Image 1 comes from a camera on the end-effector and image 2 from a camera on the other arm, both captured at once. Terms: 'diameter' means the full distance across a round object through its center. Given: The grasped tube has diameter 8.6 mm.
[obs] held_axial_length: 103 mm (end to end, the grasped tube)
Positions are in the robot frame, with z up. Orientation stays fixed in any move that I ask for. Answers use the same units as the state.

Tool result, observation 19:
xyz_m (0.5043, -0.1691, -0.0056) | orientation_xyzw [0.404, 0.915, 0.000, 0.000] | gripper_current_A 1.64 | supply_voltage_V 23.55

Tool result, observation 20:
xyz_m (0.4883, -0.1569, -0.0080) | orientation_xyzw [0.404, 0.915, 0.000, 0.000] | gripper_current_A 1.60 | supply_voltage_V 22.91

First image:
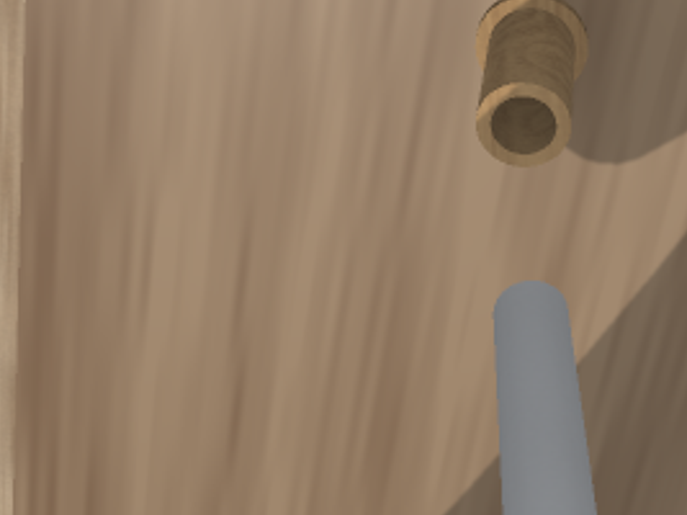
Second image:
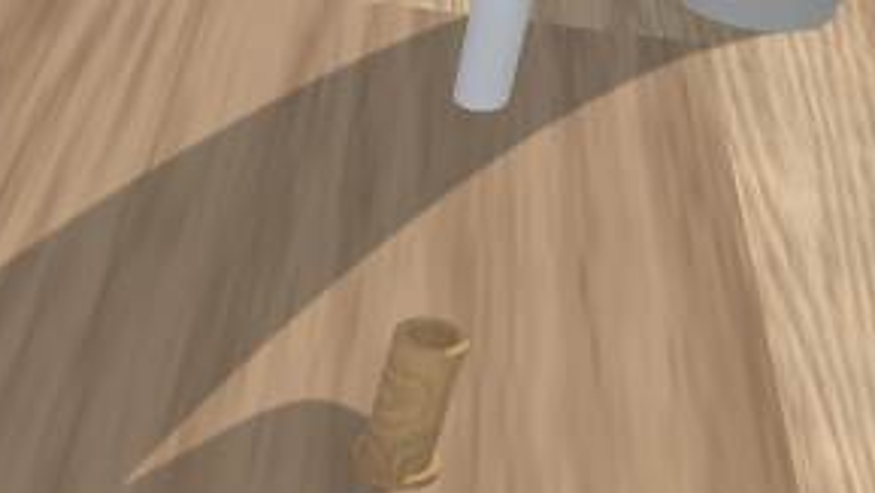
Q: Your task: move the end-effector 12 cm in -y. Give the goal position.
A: (0.4883, -0.2769, -0.0080)

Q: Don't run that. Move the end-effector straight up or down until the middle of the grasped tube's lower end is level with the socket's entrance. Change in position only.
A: (0.0000, 0.0000, -0.0402)

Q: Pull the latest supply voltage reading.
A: 22.91 V

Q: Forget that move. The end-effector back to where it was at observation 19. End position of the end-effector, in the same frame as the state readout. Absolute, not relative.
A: (0.5043, -0.1691, -0.0056)
